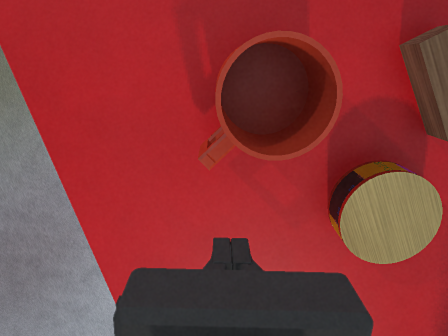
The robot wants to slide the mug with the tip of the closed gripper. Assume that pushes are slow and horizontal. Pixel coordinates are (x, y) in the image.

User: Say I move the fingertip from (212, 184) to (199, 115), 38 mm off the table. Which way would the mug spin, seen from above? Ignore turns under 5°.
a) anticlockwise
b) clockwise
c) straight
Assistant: b
